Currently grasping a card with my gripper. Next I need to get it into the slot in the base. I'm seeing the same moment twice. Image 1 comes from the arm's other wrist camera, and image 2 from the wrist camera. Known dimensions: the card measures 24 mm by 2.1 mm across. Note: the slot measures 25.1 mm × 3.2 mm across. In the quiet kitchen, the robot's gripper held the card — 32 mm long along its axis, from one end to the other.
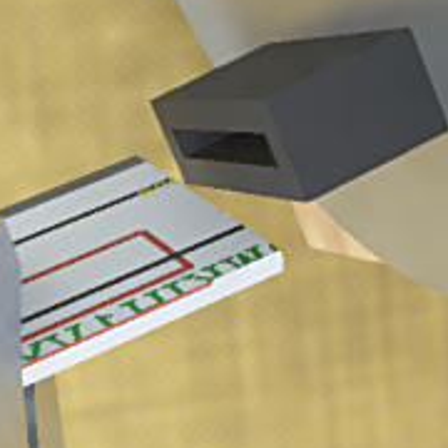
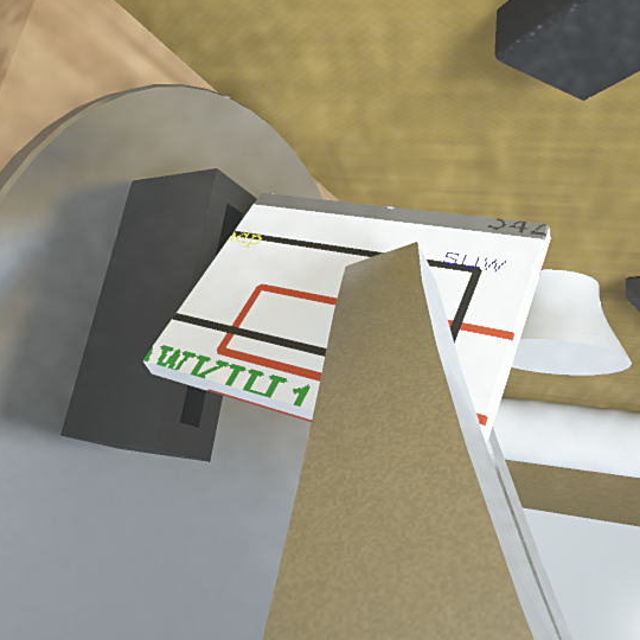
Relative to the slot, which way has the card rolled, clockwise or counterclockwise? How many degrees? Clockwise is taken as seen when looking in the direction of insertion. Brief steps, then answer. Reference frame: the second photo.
Across its leading end, its midline runs from (145, 366) to (263, 199)
Matched to the slot, that would run from (170, 386) to (245, 174)
So it's rolled about 23° clockwise
Answer: Clockwise, 23 degrees
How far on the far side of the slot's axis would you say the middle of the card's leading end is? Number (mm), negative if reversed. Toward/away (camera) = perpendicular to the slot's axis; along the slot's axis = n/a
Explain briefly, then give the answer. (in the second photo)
The second photo: leading end at (210, 274), slot at (213, 309)
The first photo: leading end at (206, 208), slot at (219, 146)
Let g be the gap along the axis, d the offset away from the second photo's camera, and s the offset downward in the second photo
s ≈ -3.8 mm
In the second photo it looks -0.4 mm out along the axis: 0.77 g + 0.63 d + 0.02 s = -0.4
In the first photo it looks 4.5 mm across the axis (down is positive): -0.99 d - 0.16 s = 4.5
Solving: g = 2.8 mm, d = -3.9 mm
Answer: -3.9
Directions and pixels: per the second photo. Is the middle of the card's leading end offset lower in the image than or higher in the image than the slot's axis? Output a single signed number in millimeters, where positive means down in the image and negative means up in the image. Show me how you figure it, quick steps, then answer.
Leading end at (210, 274), slot at (213, 309)
Gap along the axis ≈ 2.8 mm
Pushed straight in, it lands at (189, 275)
Its miss has a component of 34.4 px up in the image
Scale that way ≈ 9.17 px/mm
Offset = 34.4 / 9.17 = 3.8 mm
Answer: -3.8
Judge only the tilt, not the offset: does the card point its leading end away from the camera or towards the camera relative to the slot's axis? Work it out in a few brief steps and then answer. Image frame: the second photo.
If it were straight, the card would be seen about 51° from end-on
It's seen about 53° from end-on
Its rear end leans 53 - 51 = 2° away from the camera, so its leading end points towards the camera
Answer: Towards
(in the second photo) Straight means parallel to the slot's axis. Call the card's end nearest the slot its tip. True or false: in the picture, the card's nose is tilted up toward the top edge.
True
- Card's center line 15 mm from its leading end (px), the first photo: (65, 267)
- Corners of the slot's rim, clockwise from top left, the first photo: (170, 128), (264, 133), (279, 167), (183, 157)
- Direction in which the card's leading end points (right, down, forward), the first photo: [0.87, -0.37, 0.33]
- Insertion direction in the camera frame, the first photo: [0.88, -0.44, 0.16]
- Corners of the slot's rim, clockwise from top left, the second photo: (227, 202), (242, 213), (198, 427), (179, 422)
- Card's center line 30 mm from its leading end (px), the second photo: (493, 329)
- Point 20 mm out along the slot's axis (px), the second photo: (374, 308)
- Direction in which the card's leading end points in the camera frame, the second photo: [-0.85, -0.09, 0.53]
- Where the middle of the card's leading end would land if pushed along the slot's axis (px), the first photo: (232, 195)
